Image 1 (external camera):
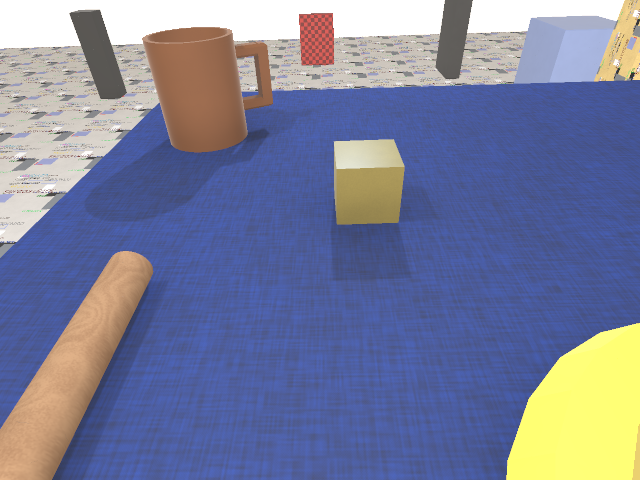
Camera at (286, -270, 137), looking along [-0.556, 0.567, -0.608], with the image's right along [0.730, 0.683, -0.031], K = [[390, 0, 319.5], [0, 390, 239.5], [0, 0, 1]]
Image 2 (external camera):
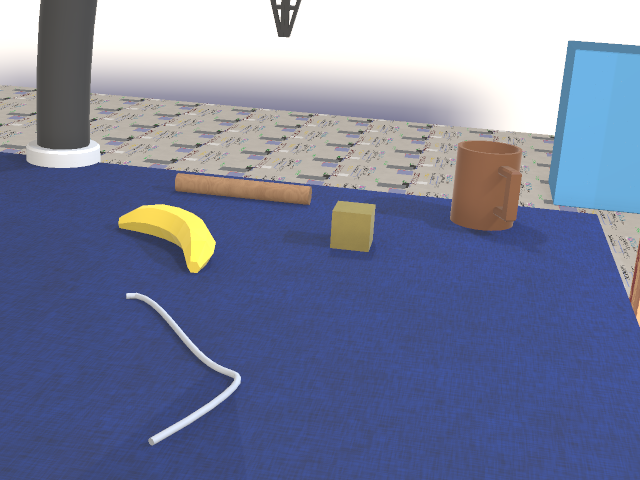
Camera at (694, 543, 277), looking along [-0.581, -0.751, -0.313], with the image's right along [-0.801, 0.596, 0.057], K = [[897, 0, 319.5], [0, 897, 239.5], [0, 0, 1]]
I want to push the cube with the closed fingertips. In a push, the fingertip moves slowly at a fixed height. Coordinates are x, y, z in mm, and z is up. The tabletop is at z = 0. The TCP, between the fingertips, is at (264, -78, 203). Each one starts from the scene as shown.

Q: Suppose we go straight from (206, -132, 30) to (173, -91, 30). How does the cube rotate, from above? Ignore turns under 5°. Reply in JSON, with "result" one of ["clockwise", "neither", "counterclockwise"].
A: {"result": "counterclockwise"}

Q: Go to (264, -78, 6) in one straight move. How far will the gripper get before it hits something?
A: All the way

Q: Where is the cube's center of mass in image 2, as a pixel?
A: (353, 226)
